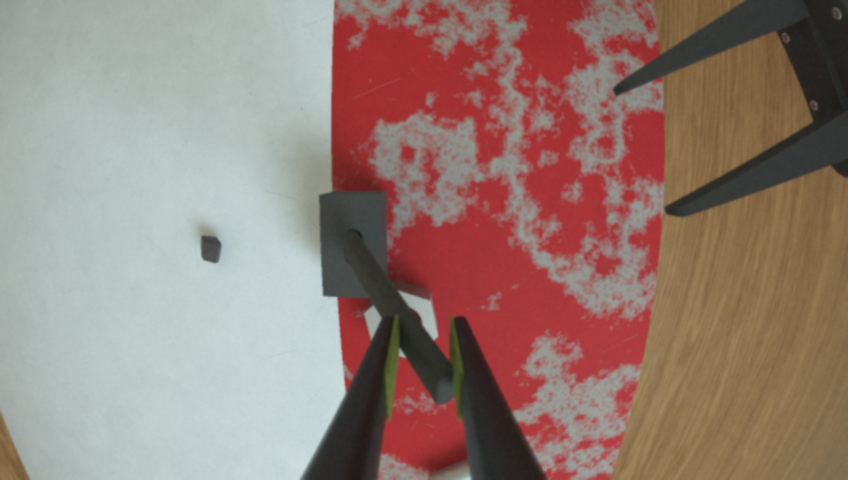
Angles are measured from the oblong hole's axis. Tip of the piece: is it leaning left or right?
Left.
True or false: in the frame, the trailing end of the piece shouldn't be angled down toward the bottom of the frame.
True
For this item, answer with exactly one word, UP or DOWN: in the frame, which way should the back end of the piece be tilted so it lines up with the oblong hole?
UP
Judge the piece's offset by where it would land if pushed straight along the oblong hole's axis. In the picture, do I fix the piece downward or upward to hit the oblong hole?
Fix it downward in the picture.
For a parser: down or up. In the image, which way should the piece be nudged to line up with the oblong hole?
down
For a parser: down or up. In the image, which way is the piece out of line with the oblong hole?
up
